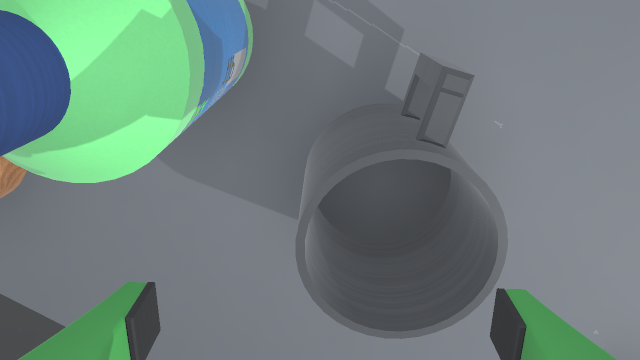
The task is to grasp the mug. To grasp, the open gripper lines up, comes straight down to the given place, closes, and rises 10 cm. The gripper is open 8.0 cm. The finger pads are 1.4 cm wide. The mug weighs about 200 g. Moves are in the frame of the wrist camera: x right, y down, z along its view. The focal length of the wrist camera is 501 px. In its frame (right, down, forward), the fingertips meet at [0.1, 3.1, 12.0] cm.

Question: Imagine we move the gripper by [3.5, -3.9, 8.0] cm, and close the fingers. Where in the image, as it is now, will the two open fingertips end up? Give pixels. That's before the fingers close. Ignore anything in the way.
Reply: [311, 158] and [512, 161]

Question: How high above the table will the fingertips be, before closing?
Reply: 5.5 cm

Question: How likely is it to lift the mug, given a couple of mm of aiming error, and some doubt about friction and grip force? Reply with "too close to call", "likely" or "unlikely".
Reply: likely

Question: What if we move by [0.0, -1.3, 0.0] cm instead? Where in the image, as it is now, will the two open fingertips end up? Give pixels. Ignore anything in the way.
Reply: [158, 252] and [492, 258]

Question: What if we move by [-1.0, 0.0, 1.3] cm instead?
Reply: [138, 293] and [439, 299]

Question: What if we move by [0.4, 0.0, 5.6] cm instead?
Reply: [221, 266] and [449, 270]

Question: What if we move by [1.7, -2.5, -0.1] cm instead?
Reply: [228, 201] and [565, 207]

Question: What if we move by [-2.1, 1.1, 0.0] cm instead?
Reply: [70, 351] and [403, 358]

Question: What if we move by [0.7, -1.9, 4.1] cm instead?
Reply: [222, 213] and [470, 217]

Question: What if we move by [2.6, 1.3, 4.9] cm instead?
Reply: [281, 309] and [518, 313]

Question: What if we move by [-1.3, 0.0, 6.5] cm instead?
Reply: [178, 261] and [395, 265]
